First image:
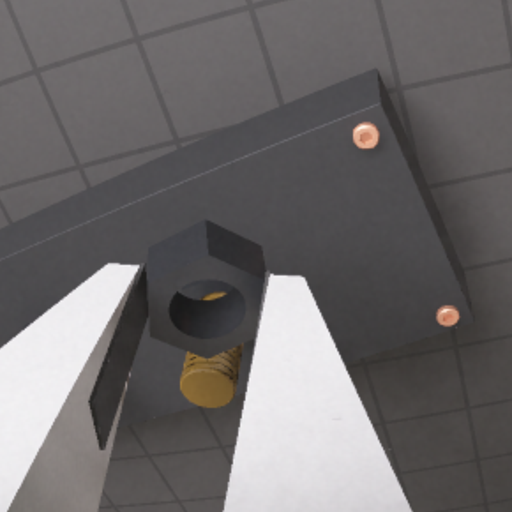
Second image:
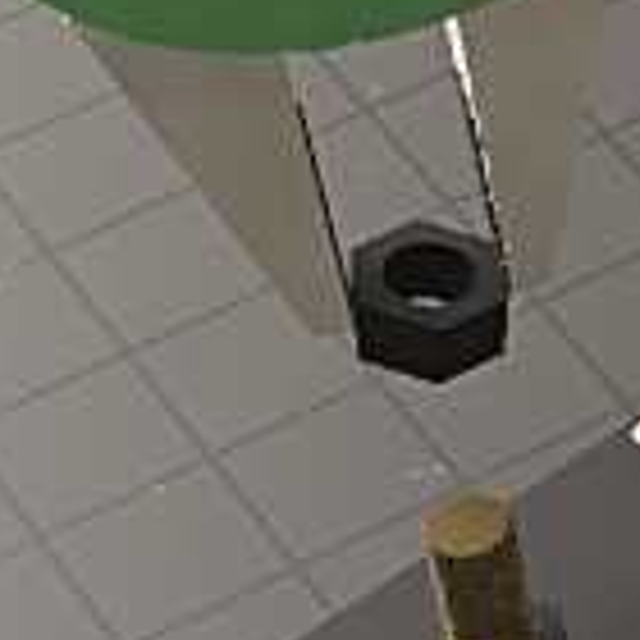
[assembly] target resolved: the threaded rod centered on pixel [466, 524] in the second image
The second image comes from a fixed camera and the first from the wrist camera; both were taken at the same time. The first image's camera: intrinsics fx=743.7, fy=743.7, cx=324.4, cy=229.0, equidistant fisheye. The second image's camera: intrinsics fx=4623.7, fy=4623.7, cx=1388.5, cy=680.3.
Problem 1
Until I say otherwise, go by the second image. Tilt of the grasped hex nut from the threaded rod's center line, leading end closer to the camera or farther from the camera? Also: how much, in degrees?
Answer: 0°
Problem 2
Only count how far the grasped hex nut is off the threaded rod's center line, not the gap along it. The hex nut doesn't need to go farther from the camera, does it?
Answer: No, it doesn't.
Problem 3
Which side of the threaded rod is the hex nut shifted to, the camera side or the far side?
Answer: The far side, 33.5 mm.
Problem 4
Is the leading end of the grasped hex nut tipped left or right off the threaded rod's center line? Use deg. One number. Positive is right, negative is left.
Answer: -11
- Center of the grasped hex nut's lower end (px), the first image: (204, 272)
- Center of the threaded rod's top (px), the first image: (207, 389)
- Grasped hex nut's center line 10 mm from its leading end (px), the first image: (207, 309)
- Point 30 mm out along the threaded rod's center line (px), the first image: (185, 509)
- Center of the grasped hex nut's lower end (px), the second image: (427, 330)
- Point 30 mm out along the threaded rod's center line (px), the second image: (429, 360)
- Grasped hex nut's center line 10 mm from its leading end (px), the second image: (429, 274)
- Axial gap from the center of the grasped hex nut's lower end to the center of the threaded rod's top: 3.9 mm
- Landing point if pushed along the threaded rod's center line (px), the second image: (431, 351)
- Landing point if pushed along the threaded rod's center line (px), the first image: (207, 258)
